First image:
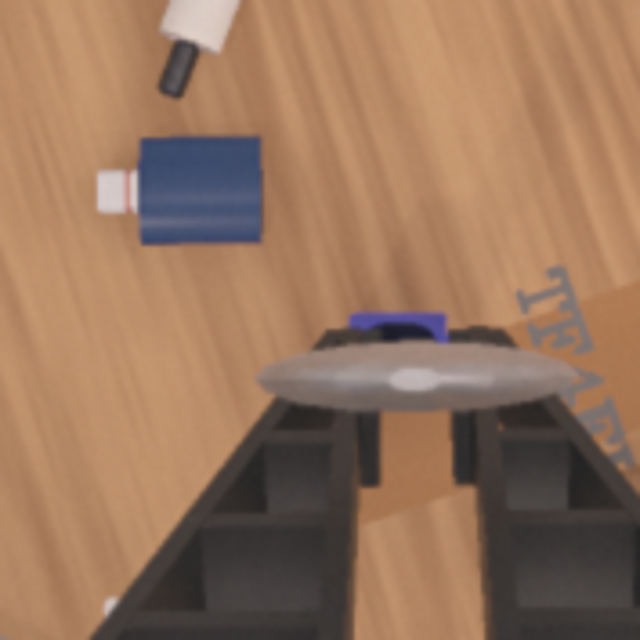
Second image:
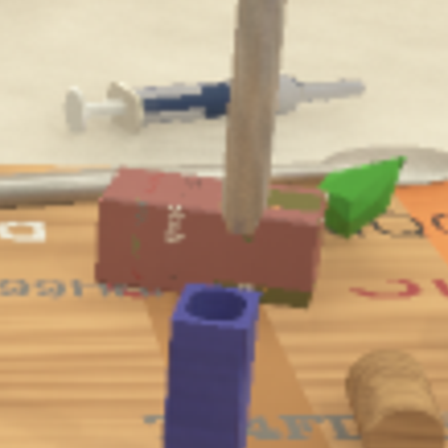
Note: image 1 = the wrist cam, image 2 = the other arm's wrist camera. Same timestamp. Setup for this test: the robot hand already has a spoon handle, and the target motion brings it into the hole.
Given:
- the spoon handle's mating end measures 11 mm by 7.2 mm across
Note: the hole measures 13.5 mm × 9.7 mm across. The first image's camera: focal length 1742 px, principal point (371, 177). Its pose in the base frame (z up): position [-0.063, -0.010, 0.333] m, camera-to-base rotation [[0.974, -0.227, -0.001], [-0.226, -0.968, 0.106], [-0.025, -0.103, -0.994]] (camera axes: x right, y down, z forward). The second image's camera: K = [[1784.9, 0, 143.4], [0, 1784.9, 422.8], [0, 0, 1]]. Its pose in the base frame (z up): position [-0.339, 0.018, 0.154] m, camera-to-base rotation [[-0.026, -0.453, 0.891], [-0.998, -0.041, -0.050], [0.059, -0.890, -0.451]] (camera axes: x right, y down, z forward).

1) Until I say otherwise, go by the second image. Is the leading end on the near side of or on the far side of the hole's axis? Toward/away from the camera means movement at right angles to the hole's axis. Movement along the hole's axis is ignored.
Far side
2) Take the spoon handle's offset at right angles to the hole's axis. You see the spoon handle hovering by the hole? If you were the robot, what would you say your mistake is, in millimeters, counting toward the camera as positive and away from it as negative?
-2 mm
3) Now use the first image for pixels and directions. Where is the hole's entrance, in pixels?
(398, 351)
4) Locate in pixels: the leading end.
(415, 367)
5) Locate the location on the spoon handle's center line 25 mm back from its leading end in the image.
(415, 368)
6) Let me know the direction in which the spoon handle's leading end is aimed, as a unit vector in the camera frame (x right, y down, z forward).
[0.02, 0.10, 0.99]
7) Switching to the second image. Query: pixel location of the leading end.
(242, 227)
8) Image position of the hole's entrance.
(216, 305)
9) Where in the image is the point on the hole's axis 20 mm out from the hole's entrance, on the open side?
(226, 191)
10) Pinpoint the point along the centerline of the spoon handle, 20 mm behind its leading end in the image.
(252, 109)
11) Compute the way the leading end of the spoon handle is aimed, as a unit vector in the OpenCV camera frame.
[-0.06, 0.89, 0.45]
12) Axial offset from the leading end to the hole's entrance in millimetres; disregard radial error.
13 mm
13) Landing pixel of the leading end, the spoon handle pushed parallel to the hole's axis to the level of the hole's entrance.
(235, 301)
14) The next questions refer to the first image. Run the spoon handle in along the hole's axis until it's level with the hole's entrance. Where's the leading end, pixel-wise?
(415, 367)
